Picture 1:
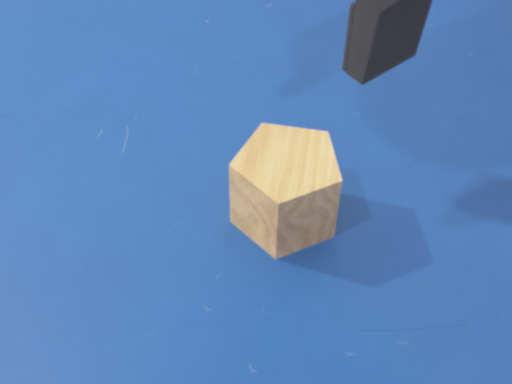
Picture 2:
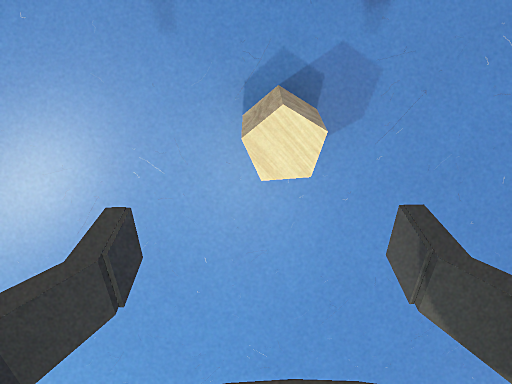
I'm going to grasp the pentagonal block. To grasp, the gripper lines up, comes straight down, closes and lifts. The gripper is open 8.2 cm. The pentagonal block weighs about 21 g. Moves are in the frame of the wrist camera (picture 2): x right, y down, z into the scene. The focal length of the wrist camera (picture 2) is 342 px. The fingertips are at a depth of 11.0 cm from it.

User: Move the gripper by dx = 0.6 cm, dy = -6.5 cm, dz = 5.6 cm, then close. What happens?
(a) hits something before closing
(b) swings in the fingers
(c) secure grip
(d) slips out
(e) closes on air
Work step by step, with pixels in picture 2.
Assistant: Open fingertips: (189, 85) and (357, 84)
Their height above the table: 1.4 cm
Way in: clear.
The fingers overlap it by 1.8 cm from their tips.
They meet a corner or a slope.
That's too steep for friction to hold.
Answer: d

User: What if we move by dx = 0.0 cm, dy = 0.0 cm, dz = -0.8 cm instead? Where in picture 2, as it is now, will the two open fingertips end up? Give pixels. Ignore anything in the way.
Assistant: (128, 236) and (402, 233)

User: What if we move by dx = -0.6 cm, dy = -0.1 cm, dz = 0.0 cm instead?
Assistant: (118, 230) and (372, 228)

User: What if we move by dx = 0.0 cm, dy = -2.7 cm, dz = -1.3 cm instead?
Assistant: (122, 144) and (409, 142)

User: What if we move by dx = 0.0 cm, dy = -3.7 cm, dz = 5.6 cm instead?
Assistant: (177, 143) and (345, 142)
